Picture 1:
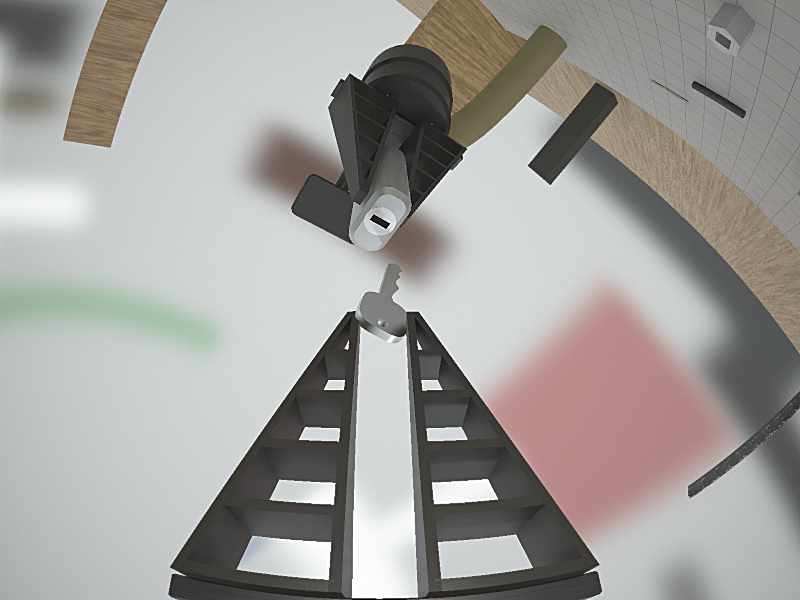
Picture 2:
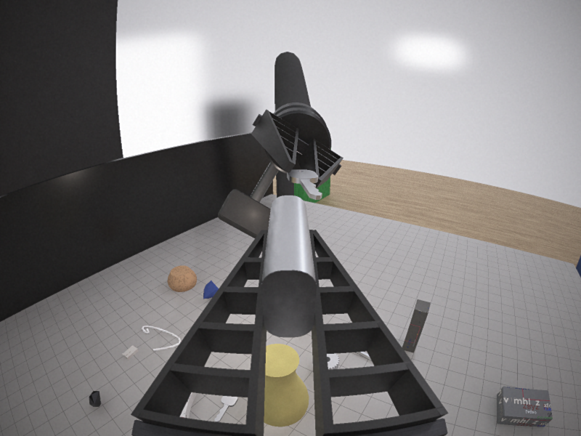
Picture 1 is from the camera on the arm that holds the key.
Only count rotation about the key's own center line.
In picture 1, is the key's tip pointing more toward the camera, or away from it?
away
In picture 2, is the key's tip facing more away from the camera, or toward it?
toward
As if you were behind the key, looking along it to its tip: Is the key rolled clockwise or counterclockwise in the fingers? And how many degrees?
clockwise, 29.4°
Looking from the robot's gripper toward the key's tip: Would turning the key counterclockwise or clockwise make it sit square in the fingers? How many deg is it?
counterclockwise, 29.4°
